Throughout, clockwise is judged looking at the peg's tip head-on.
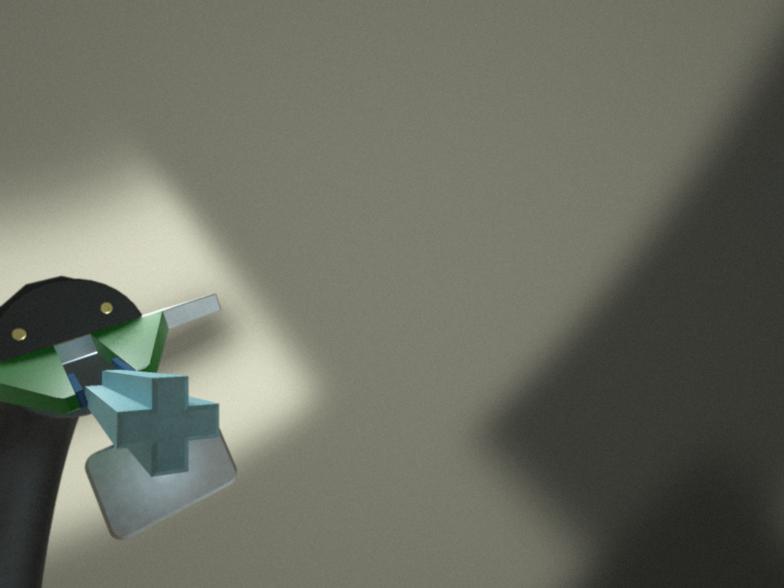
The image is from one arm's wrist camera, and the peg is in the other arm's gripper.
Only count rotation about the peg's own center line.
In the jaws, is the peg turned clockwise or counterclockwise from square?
Clockwise
